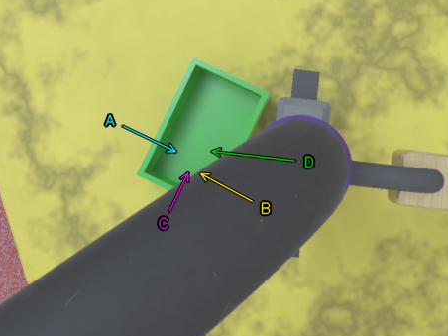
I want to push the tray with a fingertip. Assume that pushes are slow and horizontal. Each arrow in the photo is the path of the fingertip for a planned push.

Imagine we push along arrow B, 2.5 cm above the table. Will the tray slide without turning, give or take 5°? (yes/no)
no
